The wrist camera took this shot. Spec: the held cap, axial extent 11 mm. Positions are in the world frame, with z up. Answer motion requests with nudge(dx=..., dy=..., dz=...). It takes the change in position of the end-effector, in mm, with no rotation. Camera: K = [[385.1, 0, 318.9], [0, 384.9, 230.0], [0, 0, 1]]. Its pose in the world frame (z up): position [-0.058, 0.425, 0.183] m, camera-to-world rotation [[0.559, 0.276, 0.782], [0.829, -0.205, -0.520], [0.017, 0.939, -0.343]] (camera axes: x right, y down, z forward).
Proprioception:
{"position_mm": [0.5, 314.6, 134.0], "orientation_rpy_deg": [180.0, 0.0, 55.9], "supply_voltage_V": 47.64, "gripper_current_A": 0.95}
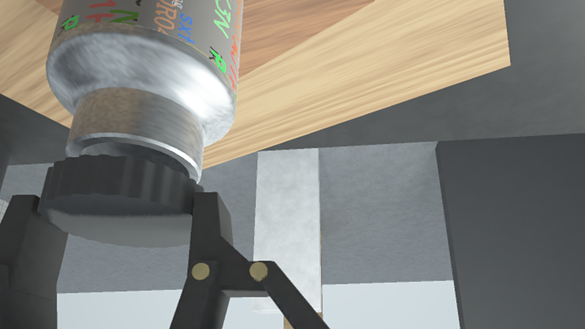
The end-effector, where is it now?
[0.5, 314.6, 134.0]
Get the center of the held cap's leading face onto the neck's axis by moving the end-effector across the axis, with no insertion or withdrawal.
nudge(dx=0.3, dy=-0.8, dz=0.0)
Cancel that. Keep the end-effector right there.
nudge(dx=0.0, dy=0.0, dz=0.0)
